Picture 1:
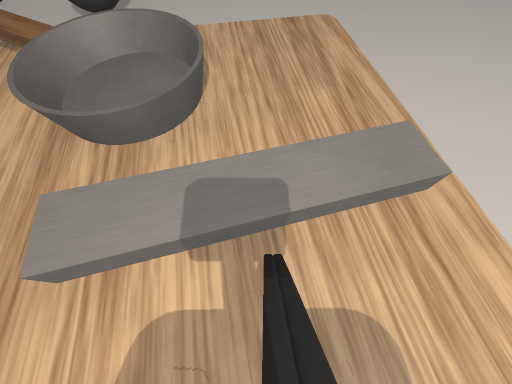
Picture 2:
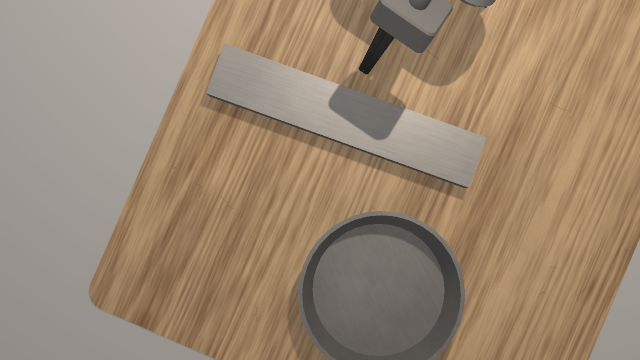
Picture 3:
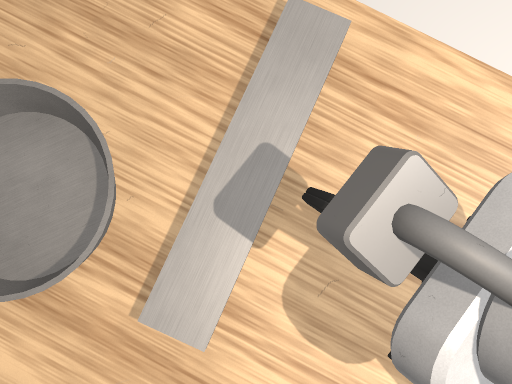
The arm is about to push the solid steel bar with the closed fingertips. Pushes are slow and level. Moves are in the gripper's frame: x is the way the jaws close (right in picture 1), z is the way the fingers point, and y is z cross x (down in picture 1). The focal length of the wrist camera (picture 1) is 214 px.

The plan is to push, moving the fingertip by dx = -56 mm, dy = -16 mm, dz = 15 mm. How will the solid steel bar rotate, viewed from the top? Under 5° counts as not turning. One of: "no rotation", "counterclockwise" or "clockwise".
clockwise
